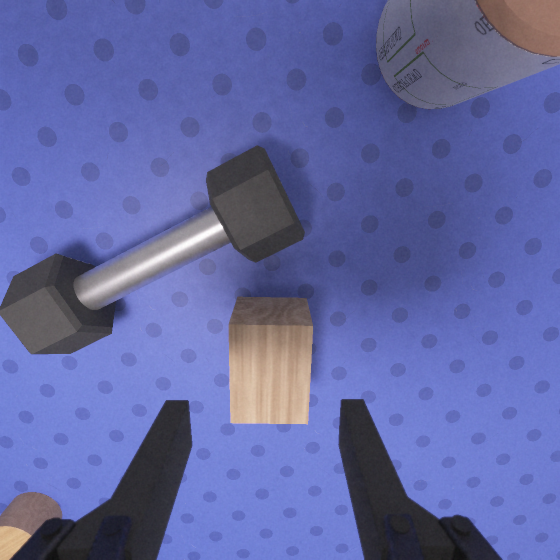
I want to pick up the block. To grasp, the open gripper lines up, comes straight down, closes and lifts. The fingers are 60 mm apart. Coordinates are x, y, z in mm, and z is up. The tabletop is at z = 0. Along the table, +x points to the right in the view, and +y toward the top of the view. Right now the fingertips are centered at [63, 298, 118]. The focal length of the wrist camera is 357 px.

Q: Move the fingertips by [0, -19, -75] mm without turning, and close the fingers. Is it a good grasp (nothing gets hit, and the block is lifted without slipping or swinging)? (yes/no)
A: yes

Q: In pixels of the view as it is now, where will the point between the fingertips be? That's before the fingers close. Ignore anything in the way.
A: [268, 368]
